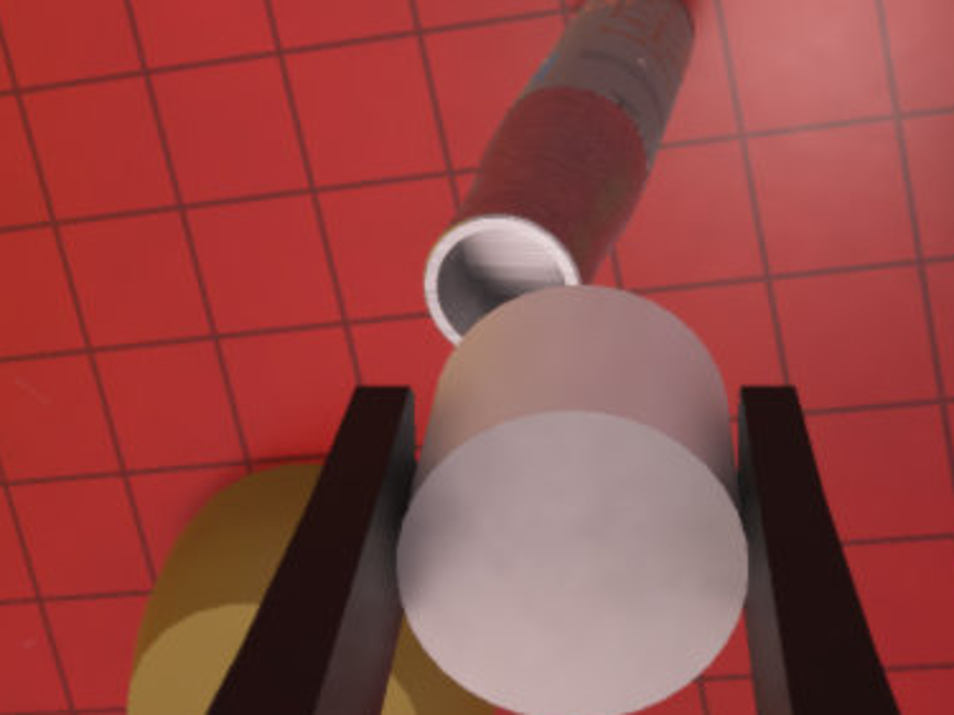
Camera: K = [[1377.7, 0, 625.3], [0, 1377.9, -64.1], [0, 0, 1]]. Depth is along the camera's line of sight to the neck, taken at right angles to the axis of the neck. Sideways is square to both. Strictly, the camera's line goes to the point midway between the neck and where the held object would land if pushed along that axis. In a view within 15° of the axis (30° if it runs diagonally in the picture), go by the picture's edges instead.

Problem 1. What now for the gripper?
Swing the held lid's tail end 8° left and 3° away from the camera, pivoting on its leading end. Move the held lid 10 mm left and 13 mm away from the camera. Then slide it straight on.
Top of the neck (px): (501, 292)
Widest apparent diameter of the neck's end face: 164 px
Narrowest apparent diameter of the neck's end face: 146 px
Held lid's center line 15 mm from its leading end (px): (573, 557)
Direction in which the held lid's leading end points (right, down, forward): [0.00, -0.21, 0.98]
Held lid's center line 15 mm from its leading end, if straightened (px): (535, 556)
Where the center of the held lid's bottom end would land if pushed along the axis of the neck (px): (647, 221)
